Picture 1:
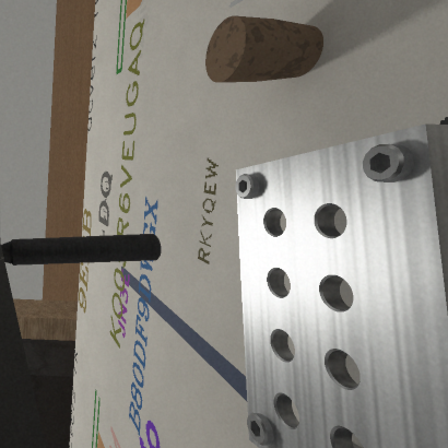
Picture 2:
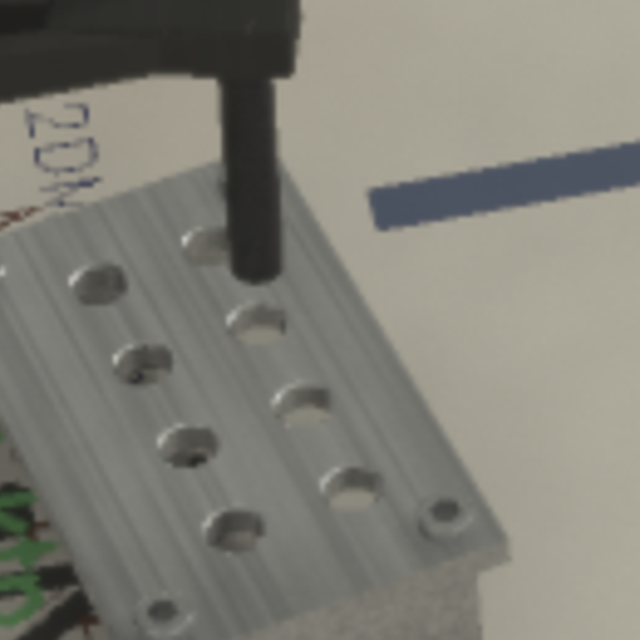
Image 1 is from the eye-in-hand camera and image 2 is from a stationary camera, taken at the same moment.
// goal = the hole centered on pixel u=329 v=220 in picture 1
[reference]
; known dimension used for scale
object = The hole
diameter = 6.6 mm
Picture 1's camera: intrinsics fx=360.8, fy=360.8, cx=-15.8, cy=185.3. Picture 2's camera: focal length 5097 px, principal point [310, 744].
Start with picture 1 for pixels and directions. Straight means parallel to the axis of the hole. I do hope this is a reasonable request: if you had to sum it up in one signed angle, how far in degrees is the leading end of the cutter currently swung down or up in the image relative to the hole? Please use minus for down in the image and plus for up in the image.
+4°
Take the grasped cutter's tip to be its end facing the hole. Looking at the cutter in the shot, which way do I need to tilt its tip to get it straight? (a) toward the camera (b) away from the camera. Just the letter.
b
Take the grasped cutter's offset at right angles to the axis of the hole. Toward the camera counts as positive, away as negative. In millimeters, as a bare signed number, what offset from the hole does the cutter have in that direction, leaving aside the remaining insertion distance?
-8.4
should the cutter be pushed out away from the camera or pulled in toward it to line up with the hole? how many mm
pulled in toward the camera, 8.4 mm
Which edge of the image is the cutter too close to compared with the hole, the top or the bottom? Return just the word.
bottom
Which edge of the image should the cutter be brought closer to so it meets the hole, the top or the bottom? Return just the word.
top
